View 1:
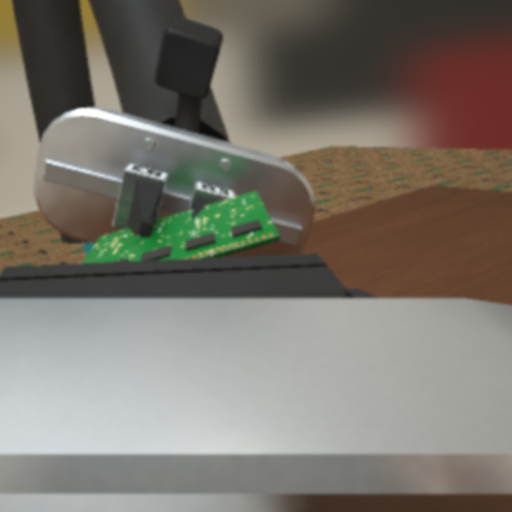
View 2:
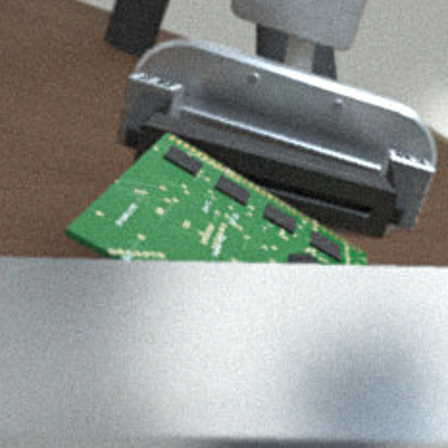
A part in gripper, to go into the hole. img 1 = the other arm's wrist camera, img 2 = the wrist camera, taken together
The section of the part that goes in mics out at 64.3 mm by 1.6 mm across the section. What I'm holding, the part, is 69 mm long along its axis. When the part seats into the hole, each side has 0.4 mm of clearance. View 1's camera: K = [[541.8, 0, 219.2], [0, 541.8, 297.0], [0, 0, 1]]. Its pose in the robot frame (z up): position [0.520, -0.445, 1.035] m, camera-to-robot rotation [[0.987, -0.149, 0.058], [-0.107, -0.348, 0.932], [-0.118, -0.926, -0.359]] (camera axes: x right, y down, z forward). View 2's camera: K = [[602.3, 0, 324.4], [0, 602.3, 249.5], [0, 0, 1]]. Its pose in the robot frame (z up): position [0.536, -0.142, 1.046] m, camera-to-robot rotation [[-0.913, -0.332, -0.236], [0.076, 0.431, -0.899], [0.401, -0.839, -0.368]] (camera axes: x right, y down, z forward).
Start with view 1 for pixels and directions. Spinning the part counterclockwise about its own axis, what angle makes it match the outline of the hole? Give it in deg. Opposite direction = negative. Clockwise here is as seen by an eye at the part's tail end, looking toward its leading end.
16
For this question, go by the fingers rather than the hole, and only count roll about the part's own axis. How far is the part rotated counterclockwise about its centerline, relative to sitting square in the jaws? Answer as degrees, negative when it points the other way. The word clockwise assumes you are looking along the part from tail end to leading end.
-31
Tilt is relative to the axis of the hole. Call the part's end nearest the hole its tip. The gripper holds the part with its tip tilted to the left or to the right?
The tip is tilted to the left.
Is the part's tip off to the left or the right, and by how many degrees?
The left, 5°
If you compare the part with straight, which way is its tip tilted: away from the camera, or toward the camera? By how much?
Toward the camera, 4 degrees
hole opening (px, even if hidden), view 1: [167, 288]
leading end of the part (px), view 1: [166, 270]
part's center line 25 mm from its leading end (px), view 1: [171, 245]
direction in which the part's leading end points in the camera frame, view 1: [0.03, 0.36, -0.93]
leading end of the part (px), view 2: [269, 196]
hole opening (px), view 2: [269, 185]
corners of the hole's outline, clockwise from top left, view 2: [161, 152], [370, 208], [368, 215], [160, 160]
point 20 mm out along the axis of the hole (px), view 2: [270, 204]
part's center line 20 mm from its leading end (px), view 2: [262, 222]
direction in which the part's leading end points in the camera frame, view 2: [0.00, -0.40, 0.91]
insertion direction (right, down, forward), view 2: [-0.11, -0.36, 0.93]
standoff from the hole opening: 12.5 mm
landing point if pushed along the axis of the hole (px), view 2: [268, 184]
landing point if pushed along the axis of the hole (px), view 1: [167, 288]
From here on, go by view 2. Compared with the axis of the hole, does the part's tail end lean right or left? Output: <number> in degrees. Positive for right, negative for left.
-6
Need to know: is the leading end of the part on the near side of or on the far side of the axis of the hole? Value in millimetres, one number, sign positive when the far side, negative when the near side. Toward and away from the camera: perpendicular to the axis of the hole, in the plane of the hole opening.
0.0
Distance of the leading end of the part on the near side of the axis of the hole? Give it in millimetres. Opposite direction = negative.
0.0
